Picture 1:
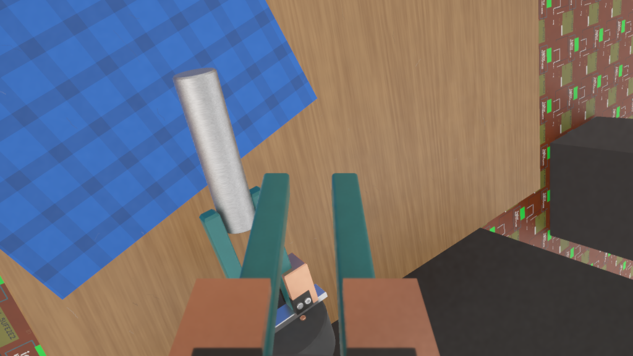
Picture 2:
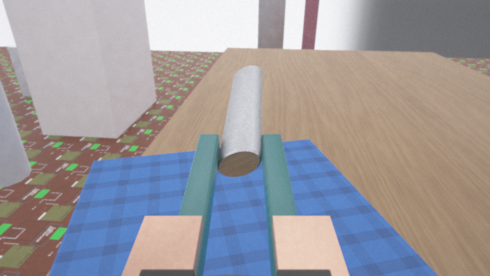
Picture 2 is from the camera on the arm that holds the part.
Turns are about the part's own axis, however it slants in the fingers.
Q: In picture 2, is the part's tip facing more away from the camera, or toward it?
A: away

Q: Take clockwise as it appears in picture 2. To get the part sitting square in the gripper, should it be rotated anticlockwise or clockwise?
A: clockwise
